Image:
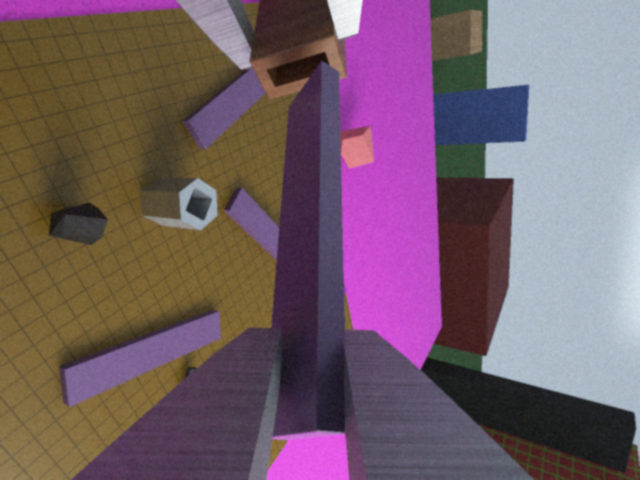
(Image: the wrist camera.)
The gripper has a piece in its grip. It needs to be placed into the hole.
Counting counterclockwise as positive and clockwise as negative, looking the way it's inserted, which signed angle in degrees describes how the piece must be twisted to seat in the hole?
-39°
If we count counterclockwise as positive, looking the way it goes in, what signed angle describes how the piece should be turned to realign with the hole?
-39°
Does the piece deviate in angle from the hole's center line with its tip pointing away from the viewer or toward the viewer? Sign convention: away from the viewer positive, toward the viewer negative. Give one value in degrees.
-1
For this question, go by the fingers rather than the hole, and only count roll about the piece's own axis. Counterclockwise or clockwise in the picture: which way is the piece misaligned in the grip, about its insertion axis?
clockwise
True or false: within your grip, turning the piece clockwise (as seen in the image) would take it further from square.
True
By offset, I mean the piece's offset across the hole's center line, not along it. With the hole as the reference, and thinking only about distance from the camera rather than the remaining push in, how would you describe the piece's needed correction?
Further from the camera
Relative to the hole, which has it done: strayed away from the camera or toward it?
toward
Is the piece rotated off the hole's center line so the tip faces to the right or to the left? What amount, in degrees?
0°
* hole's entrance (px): (299, 70)
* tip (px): (312, 89)
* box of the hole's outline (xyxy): [266, 51, 331, 87]
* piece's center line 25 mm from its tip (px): (310, 151)
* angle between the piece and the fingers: 45°
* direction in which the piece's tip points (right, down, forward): [0.01, -0.86, 0.52]
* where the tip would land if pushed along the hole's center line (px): (313, 65)
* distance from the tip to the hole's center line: 5 mm
